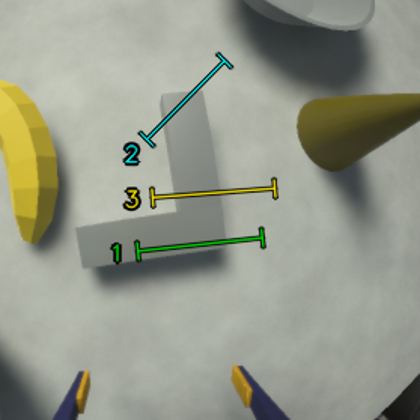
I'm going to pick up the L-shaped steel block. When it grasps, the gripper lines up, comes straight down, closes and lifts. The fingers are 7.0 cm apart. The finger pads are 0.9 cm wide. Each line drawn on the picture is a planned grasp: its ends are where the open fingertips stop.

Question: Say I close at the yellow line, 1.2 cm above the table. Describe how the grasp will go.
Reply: It's held firmly, and lifts cleanly.
